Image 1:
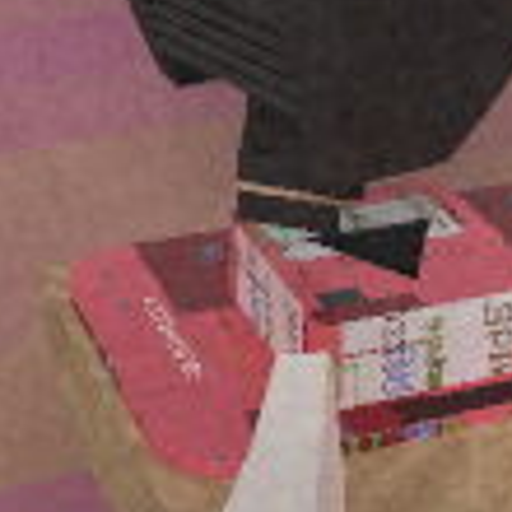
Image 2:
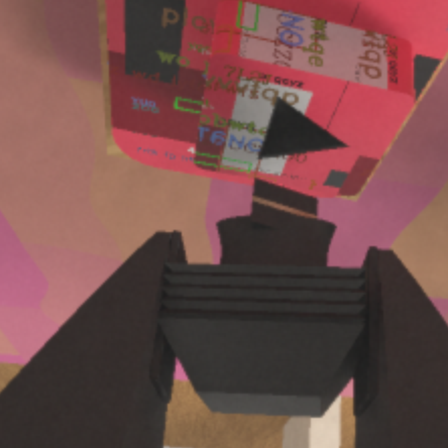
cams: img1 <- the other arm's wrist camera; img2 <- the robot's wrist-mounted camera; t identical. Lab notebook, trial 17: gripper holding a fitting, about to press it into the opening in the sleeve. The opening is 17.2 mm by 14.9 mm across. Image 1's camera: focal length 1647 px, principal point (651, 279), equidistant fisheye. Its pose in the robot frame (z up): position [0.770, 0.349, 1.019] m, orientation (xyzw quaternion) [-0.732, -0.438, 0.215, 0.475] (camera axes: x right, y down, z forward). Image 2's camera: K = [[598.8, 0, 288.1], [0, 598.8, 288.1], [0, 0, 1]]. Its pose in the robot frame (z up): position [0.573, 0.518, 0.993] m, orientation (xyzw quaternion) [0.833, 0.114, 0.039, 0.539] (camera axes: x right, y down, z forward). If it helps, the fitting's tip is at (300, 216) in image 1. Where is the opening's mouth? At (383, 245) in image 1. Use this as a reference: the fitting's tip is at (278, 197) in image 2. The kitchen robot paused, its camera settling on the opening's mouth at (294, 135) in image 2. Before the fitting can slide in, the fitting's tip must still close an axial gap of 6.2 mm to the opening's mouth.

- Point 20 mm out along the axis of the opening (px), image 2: (288, 228)
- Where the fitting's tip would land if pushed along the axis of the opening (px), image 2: (280, 171)

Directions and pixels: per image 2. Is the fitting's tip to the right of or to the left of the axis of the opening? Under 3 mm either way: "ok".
ok

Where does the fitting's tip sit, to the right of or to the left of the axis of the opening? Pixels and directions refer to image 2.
Left
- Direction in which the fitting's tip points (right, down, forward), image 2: [0.06, -0.91, 0.41]
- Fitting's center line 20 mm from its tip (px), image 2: (271, 287)
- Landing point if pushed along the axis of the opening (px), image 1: (299, 259)
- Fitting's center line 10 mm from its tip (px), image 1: (300, 144)
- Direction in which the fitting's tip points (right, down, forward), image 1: [-0.10, 0.88, 0.46]

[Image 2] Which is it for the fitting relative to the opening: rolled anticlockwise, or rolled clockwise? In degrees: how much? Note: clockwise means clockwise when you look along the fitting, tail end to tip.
17° anticlockwise

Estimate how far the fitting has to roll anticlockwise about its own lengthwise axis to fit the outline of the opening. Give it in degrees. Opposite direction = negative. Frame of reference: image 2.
-17
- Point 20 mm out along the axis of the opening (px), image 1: (388, 105)

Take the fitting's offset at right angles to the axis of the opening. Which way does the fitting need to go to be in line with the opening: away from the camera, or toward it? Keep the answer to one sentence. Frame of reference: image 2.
It needs to go toward the camera.

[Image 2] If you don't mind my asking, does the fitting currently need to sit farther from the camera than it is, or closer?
closer

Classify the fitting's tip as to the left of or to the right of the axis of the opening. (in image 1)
Left

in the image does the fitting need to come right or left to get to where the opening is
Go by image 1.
right
